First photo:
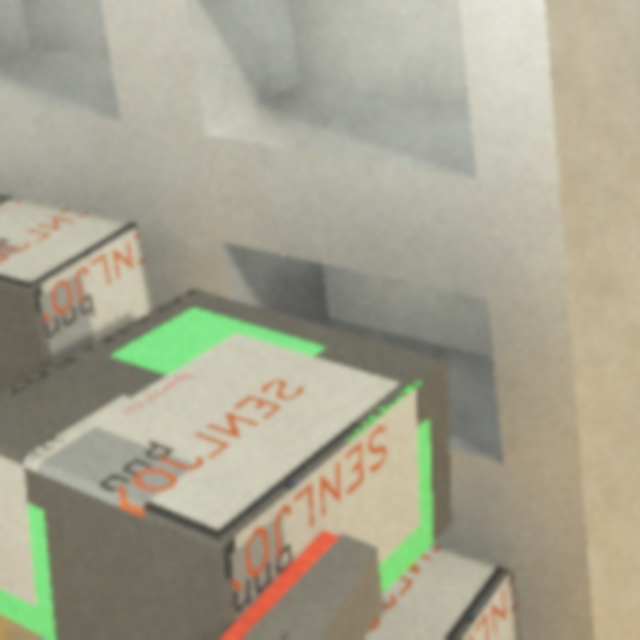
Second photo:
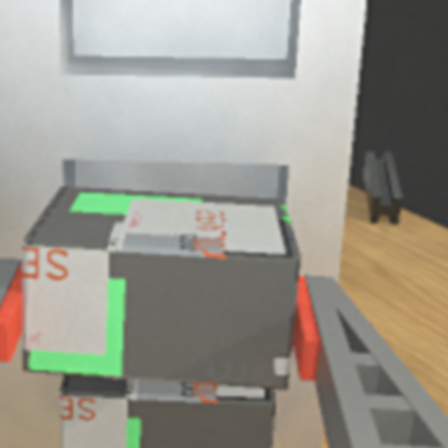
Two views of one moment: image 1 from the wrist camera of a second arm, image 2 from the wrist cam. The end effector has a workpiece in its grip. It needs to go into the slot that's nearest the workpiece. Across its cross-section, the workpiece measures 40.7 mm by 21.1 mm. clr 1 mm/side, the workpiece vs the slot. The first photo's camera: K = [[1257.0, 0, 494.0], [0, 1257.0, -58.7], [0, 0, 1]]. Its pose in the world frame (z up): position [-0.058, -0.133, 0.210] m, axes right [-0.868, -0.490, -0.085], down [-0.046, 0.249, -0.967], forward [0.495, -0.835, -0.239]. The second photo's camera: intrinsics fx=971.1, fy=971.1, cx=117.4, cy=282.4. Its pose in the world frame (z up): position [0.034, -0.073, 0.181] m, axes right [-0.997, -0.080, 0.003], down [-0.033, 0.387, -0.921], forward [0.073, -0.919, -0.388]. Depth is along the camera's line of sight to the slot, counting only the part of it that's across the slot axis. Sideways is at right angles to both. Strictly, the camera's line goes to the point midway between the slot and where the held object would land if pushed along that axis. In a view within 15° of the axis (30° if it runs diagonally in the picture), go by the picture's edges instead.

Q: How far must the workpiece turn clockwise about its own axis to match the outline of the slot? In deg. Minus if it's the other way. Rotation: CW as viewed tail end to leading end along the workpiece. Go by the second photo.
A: -1
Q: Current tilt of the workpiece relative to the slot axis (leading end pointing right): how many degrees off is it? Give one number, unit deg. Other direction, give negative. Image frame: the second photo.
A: 1
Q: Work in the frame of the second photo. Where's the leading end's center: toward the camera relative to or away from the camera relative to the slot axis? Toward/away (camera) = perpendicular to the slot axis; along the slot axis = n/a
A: away
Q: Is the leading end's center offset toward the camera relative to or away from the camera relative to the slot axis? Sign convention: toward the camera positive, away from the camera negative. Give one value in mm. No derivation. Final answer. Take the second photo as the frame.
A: -2.7
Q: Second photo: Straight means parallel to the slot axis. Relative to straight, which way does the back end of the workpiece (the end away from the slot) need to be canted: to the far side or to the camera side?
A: Far side
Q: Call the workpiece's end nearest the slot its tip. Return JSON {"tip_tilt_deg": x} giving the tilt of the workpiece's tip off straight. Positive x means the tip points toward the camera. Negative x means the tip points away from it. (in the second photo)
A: {"tip_tilt_deg": -5}
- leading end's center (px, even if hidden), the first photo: (319, 396)
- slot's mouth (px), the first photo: (356, 347)
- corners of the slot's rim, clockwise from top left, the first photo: (221, 241), (487, 299), (503, 464), (243, 388)
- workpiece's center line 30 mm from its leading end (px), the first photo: (144, 526)
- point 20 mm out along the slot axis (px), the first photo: (258, 434)
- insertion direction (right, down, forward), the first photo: [0.49, -0.25, 0.84]
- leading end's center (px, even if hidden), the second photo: (168, 247)
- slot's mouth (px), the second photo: (173, 220)
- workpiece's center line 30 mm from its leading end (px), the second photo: (159, 298)
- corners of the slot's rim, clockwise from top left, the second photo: (62, 159), (289, 164), (281, 279), (64, 272)
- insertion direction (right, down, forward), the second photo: [0.08, -0.39, 0.92]
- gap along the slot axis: 7.8 mm
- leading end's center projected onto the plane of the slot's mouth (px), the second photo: (169, 233)
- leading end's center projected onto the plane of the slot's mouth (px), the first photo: (354, 364)
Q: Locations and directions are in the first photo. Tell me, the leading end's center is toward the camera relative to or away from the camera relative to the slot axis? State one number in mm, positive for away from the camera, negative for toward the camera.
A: 2.3
